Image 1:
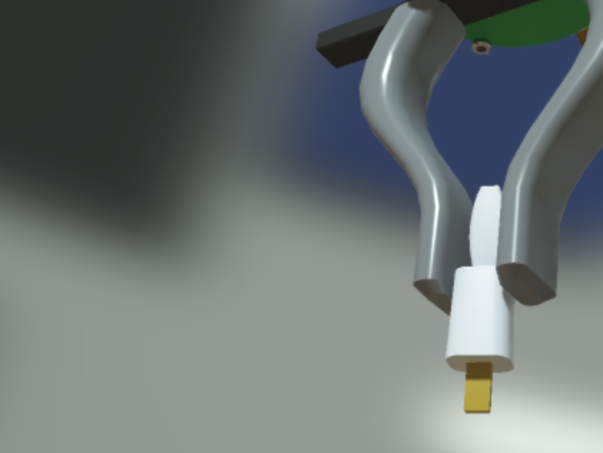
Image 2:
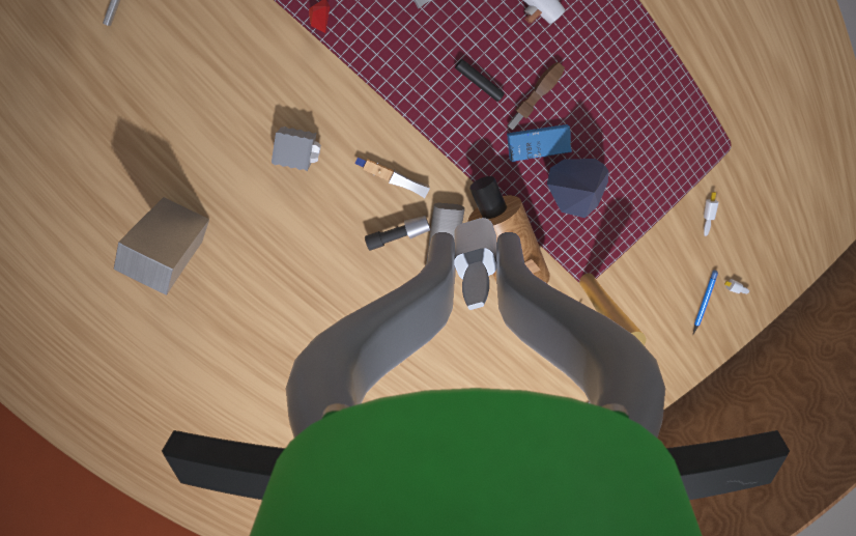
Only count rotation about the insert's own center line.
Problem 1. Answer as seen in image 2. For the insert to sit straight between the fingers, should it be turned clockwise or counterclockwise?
clockwise
